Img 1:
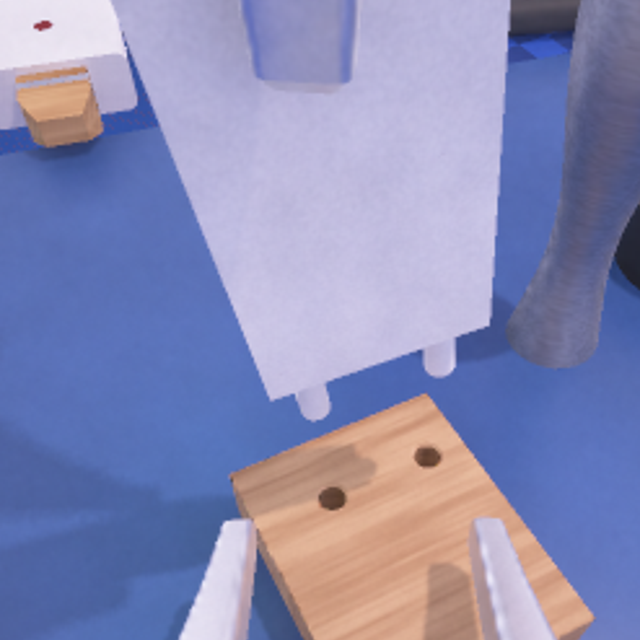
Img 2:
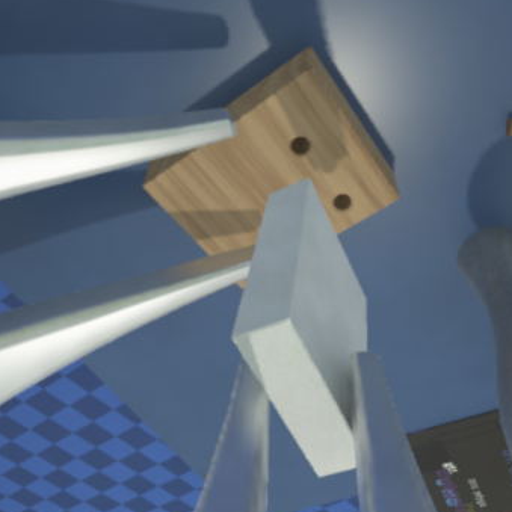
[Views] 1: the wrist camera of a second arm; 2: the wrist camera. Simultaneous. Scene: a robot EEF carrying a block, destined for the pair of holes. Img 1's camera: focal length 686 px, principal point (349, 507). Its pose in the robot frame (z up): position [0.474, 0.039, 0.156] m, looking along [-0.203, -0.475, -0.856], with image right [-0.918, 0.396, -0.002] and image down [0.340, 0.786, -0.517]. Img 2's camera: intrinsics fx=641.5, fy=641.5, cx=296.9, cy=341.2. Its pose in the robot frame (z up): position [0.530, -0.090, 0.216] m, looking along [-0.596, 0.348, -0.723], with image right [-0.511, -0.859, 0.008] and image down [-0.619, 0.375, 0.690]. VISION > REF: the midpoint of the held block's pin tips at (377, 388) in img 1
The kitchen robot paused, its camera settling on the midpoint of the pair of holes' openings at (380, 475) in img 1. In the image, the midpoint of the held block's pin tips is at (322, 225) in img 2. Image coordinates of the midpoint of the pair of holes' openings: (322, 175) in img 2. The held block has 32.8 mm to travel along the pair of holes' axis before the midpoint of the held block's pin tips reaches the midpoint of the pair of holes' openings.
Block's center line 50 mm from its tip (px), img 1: (341, 162)
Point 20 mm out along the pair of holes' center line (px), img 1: (384, 424)
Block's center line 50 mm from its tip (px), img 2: (313, 319)
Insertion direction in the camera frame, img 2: [-0.01, -0.69, 0.72]
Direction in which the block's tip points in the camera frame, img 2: [0.07, -0.59, 0.80]
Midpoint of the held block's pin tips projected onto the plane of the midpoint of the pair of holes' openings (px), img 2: (318, 171)
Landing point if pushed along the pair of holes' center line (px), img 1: (373, 479)

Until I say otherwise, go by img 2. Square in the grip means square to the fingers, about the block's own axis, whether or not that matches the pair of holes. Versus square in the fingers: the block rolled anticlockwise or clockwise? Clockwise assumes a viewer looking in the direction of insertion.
Anticlockwise

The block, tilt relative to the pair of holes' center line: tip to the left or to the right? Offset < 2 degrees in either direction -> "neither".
Right

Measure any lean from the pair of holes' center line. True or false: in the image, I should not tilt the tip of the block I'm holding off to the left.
False

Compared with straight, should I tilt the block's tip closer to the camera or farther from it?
Closer to the camera.

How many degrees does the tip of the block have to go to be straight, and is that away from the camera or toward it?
8°, toward the camera

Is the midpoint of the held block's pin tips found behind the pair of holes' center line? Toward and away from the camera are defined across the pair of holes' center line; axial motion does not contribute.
No

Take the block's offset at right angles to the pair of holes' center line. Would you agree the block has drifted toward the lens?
Yes

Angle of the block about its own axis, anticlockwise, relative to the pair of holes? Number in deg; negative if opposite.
-10
